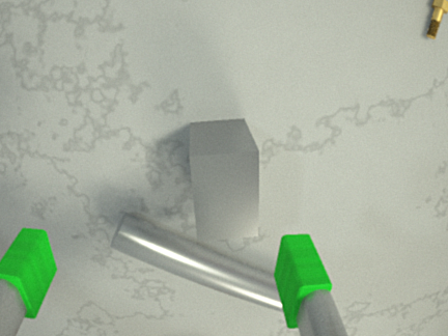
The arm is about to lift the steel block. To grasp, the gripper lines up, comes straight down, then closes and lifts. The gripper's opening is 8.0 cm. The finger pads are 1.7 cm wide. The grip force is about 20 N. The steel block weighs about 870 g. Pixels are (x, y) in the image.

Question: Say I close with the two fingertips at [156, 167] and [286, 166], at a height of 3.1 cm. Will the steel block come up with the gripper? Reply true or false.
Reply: true
